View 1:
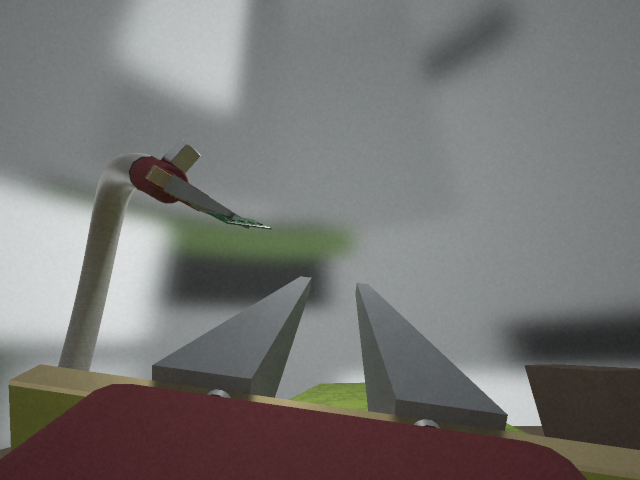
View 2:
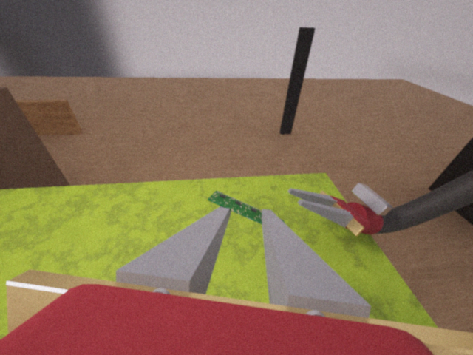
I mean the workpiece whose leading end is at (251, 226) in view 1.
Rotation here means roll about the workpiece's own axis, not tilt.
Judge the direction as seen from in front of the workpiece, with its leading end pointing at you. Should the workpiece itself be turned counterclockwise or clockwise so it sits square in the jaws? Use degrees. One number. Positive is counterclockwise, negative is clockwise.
-18
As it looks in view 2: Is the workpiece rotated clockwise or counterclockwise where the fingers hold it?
clockwise
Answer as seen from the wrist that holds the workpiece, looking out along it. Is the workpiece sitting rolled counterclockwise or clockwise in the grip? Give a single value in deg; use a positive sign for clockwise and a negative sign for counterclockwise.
18
